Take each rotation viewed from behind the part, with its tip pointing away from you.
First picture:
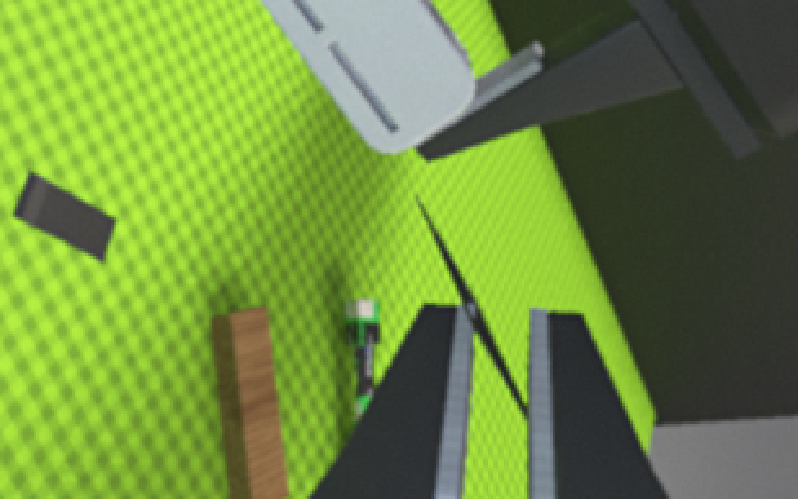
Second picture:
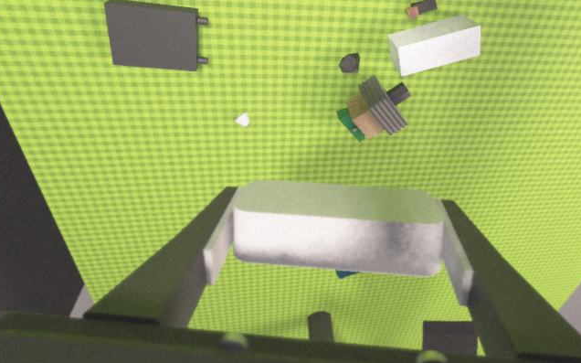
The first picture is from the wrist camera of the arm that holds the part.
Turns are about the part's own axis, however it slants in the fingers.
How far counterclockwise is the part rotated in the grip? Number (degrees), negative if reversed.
30
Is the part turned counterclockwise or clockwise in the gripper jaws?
counterclockwise
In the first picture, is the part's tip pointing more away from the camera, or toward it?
away
